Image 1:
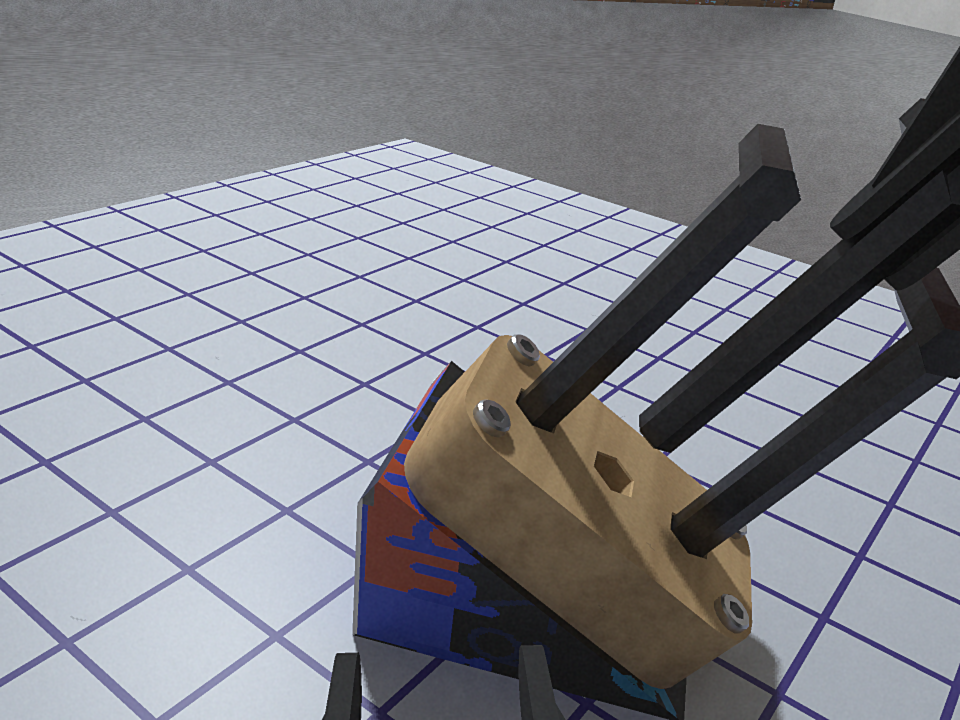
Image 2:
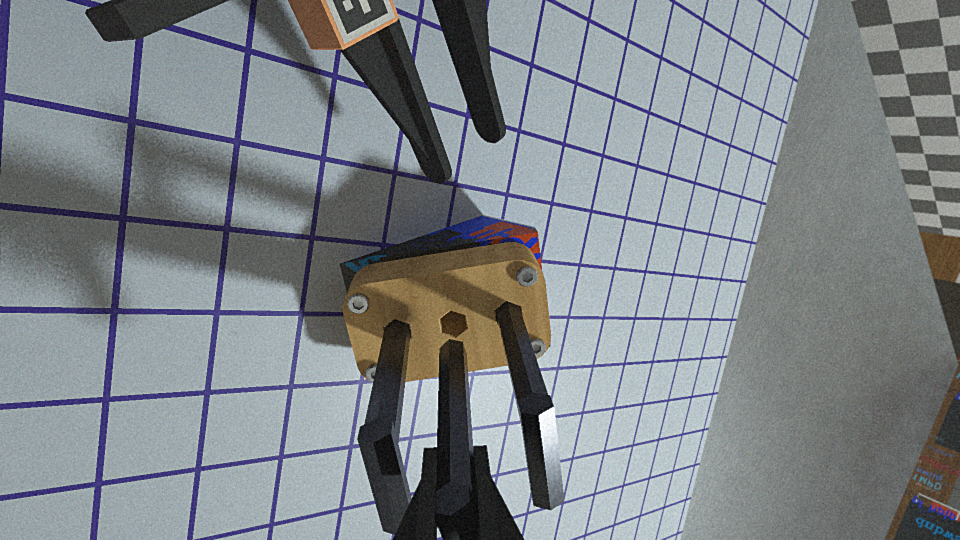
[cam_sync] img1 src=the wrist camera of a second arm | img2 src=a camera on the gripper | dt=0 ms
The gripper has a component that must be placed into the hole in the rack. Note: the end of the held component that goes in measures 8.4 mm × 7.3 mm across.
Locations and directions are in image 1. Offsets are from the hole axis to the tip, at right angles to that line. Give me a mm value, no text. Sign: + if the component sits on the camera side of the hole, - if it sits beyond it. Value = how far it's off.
-4.5

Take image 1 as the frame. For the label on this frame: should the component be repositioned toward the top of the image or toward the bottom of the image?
Bottom

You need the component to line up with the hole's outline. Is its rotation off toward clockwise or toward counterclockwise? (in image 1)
It's off toward counterclockwise.

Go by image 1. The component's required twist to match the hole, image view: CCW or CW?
CW

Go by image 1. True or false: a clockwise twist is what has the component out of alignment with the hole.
False
